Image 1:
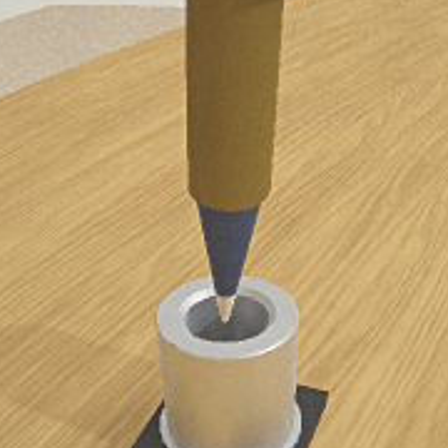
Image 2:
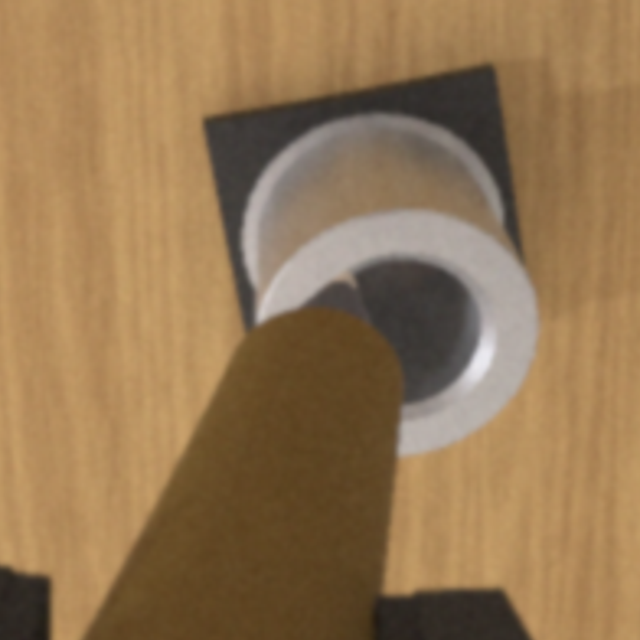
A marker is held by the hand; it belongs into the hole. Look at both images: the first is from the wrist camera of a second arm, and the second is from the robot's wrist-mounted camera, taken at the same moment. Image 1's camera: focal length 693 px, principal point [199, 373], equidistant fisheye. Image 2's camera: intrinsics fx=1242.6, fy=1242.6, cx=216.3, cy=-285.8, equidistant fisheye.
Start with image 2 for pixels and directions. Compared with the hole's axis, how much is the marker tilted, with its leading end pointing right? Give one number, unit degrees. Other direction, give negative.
6
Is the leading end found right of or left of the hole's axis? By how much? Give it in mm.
4.6 mm left
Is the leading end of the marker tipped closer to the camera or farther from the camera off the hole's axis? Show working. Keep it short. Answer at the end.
Leading end at [345, 277]
50 mm back along its center line: [293, 459]
If it were straight, that would be at [385, 524]
The difference has a component of 75.8 px closer to the camera
At about 10.73 px/mm, that's 75.8 / 10.73 = 7.1 mm
Its rear end leans asin(7.1 / 50) = 8° that way, so its leading end points farther from the camera
So: farther
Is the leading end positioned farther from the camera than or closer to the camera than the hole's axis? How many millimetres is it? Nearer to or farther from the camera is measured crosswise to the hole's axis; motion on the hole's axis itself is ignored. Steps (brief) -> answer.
Image 2: leading end at [345, 277], hole at [399, 340]
Image 1: leading end at [224, 319], hole at [226, 312]
Let g be the gap along the axis, d the offset away from image 2's camera, and s the offset to the right in image 2
s ≈ -4.6 mm
In image 2 it looks -8.4 mm out along the axis: 0.45 g + 0.89 d + 0.03 s = -8.4
In image 1 it looks -1.5 mm out along the axis: 0.82 g + 0.54 d + 0.21 s = -1.5
Solving: g = 8.2 mm, d = -13.4 mm
So: 13.4 mm closer
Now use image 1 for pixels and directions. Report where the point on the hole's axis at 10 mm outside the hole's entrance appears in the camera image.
[225, 277]
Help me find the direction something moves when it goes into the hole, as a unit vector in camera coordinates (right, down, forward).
[0.06, 0.76, 0.64]
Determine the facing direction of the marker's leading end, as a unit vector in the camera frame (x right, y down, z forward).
[0.00, 0.64, 0.77]
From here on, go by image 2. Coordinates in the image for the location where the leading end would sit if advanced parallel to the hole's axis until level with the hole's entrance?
[340, 251]
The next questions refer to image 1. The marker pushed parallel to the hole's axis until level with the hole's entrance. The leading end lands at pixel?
[226, 349]
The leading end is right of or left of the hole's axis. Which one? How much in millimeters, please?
0.5 mm left
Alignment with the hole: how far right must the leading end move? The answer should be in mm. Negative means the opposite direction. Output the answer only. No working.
0.5
